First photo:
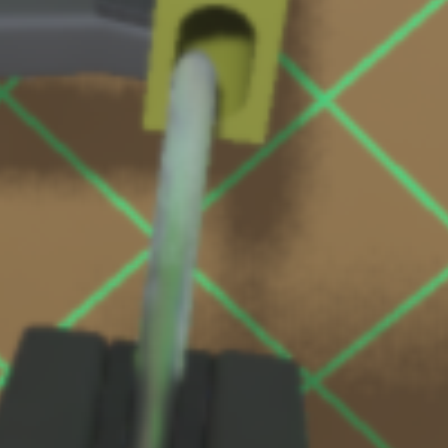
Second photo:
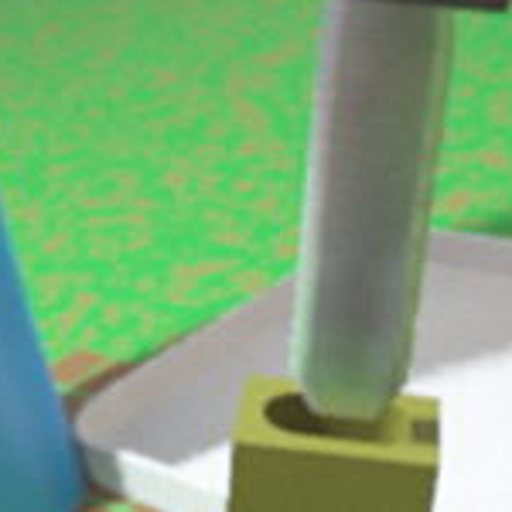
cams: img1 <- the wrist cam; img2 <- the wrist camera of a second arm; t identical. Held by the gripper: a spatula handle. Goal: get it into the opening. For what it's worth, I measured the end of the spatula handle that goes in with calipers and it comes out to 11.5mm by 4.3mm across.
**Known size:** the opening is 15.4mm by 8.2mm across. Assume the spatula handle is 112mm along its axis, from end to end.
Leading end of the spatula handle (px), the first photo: (194, 77)
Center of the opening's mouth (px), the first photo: (213, 63)
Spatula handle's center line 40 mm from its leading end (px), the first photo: (158, 372)
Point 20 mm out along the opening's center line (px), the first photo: (197, 196)
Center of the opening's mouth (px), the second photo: (339, 417)
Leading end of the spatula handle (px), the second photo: (345, 409)
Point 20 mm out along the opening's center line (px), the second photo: (361, 234)
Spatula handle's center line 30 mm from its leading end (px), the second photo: (379, 116)
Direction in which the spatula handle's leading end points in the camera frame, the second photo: [-0.08, 0.88, 0.48]
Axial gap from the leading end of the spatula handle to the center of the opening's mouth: 2.0 mm
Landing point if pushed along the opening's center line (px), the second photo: (343, 427)
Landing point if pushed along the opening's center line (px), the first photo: (196, 64)

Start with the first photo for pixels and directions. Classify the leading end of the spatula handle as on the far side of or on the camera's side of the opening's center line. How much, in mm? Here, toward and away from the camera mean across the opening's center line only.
Far side, 0.4 mm

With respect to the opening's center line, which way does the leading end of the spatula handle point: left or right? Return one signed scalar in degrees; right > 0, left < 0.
0

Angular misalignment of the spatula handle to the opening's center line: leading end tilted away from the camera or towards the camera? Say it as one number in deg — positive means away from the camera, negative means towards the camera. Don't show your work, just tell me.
0

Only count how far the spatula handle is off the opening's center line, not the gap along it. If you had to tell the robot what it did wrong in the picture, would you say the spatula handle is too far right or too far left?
I'd say it's too far left.

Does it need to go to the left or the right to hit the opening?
right
